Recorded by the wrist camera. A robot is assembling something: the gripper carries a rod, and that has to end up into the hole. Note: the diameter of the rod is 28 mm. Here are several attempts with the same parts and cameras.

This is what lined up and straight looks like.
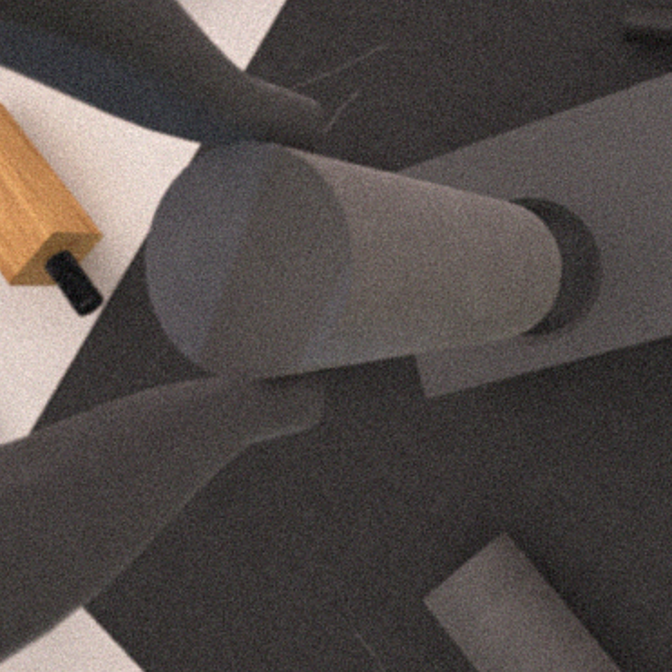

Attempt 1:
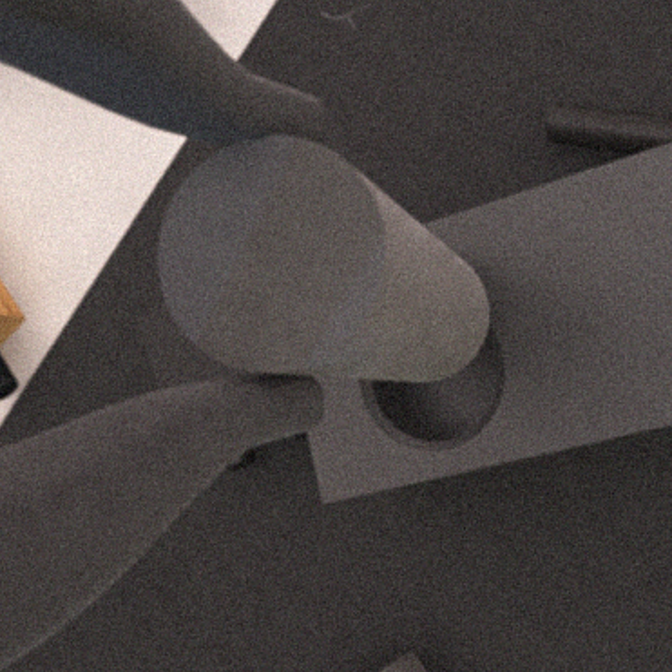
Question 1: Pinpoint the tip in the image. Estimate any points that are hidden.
[421, 314]
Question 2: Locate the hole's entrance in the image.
[429, 373]
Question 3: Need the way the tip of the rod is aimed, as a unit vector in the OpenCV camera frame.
[0.25, 0.09, 0.96]
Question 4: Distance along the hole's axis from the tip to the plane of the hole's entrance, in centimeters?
0.88 cm
